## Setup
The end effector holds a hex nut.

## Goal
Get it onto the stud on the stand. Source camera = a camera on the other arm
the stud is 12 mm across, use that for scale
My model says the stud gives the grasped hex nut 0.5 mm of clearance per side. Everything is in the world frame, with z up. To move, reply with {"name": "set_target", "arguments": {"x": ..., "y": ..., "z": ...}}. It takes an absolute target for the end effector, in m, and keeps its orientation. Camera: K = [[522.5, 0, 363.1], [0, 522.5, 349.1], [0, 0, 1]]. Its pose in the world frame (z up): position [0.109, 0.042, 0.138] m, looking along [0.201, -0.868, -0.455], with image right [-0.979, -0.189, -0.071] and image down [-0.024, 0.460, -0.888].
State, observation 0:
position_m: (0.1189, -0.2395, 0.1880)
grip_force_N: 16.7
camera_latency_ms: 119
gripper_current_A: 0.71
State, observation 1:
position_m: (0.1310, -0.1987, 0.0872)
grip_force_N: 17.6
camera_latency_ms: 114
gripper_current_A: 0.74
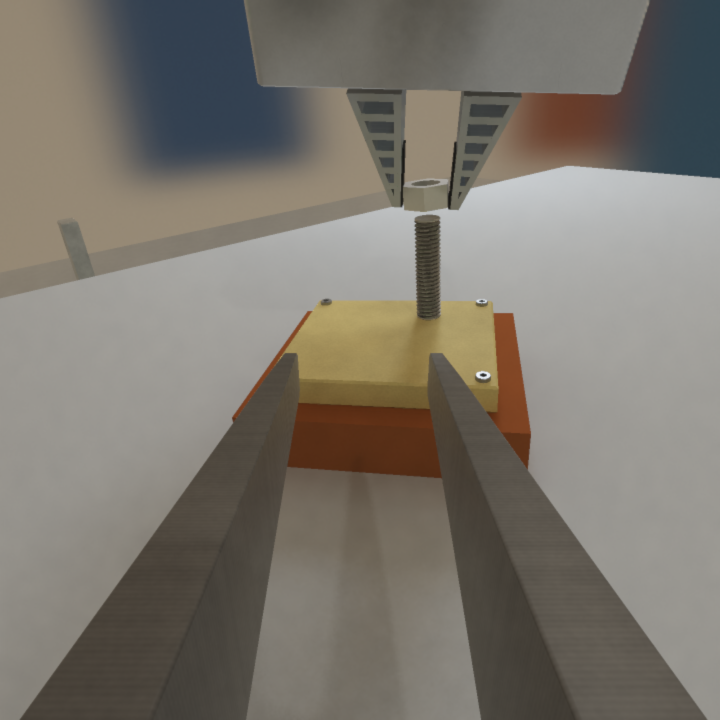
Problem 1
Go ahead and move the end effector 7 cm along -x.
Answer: {"name": "set_target", "arguments": {"x": 0.0610, "y": -0.1987, "z": 0.0872}}
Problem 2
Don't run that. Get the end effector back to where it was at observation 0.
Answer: {"name": "set_target", "arguments": {"x": 0.1189, "y": -0.2395, "z": 0.1880}}
